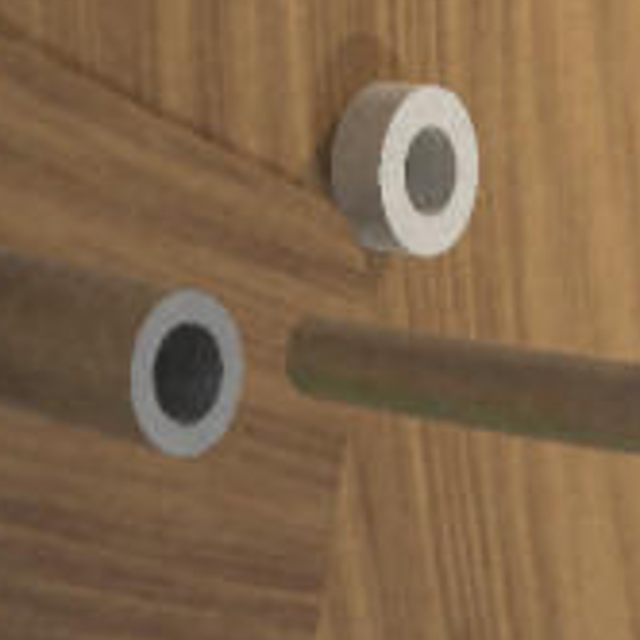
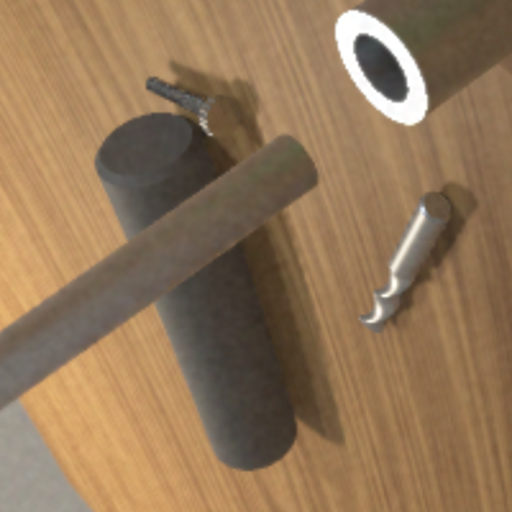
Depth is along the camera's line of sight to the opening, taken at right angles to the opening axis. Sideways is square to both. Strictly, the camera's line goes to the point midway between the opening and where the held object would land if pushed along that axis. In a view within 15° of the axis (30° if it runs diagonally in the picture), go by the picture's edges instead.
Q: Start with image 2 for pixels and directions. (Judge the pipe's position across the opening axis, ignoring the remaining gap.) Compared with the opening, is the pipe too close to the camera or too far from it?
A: Too far
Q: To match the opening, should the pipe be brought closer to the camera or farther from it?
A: Closer
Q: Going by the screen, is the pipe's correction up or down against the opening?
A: The correction is up on the screen.
